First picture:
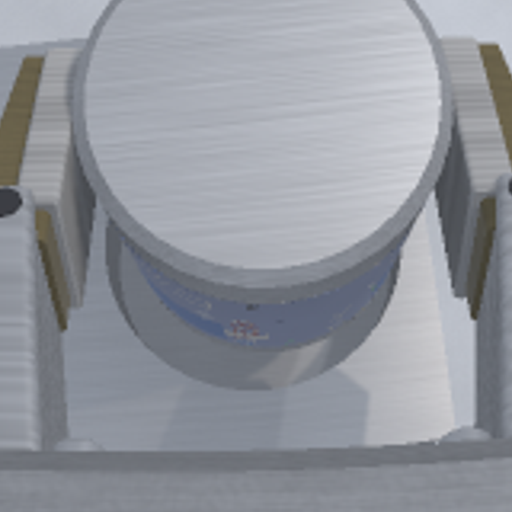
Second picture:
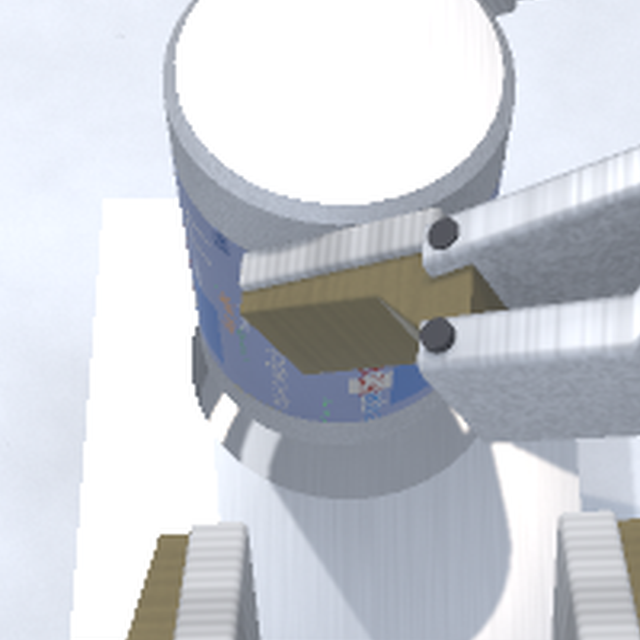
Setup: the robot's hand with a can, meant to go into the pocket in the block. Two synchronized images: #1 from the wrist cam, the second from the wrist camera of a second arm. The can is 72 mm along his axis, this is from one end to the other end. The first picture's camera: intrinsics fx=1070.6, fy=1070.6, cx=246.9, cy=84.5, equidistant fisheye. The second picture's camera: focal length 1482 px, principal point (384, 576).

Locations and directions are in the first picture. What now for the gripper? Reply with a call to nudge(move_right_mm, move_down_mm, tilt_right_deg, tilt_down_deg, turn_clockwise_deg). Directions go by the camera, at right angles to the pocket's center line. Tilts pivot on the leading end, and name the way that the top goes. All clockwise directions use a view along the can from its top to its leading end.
nudge(-2.6, 2.2, 0, 0, 0)
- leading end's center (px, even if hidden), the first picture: (266, 224)
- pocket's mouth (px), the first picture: (252, 242)
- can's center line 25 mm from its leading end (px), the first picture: (265, 189)
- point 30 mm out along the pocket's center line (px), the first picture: (249, 203)
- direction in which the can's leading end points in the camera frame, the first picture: [0.02, 0.36, 0.93]
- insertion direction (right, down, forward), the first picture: [0.02, 0.36, 0.93]
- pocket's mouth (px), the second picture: (346, 357)
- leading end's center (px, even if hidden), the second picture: (336, 328)
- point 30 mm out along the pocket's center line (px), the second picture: (348, 270)
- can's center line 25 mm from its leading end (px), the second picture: (337, 252)
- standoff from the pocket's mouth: 0.0060 m
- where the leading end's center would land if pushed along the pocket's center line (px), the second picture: (336, 344)
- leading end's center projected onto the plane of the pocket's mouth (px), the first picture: (266, 231)
